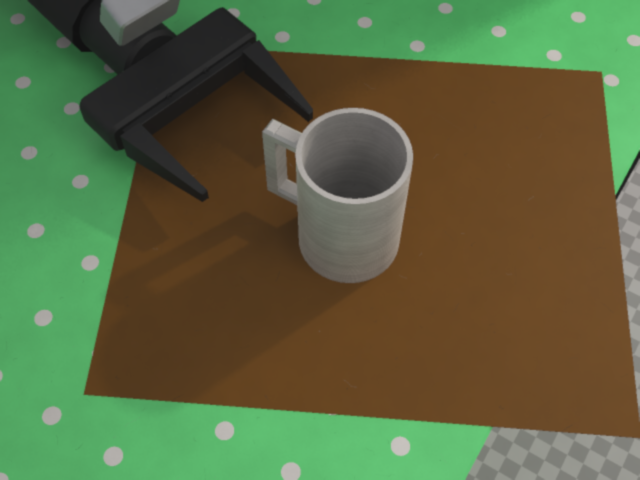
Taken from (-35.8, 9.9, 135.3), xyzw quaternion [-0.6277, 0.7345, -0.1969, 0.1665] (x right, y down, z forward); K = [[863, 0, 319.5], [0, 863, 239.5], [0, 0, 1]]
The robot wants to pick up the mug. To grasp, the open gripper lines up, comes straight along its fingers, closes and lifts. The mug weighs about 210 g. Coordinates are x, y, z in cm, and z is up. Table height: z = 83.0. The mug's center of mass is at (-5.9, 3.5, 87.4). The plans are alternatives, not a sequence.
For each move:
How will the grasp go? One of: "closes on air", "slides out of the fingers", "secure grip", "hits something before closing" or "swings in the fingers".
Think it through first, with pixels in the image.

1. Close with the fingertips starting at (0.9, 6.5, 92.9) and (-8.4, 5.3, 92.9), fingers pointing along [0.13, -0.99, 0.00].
Open fingertips: (280, 71) and (321, 190)
Their height above the table: 9.9 cm
Way in: a finger hits the mug at (316, 197).
Answer: hits something before closing

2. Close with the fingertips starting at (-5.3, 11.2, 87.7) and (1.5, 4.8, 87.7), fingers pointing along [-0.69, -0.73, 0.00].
Open fingertips: (224, 206) and (306, 111)
Their height above the table: 4.7 cm
Way in: clear.
Between the pads: nothing. They close 0.4 cm short of it.
Answer: closes on air
